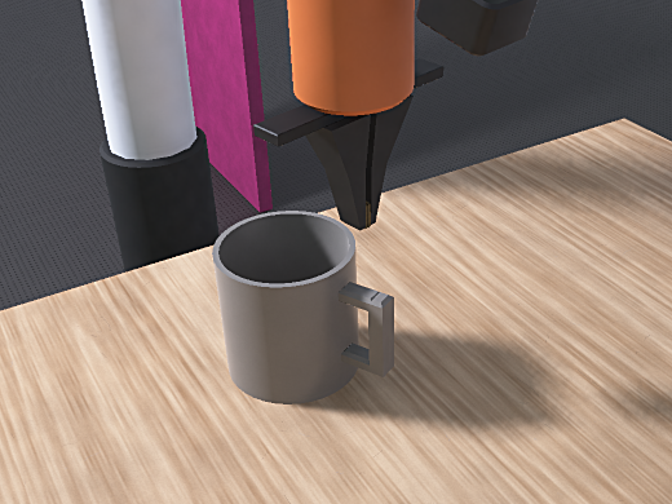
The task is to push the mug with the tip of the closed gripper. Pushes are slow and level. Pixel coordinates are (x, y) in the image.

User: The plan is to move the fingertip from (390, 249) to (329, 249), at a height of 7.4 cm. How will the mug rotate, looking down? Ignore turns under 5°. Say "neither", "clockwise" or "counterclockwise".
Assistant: counterclockwise

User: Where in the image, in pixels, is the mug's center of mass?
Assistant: (298, 317)
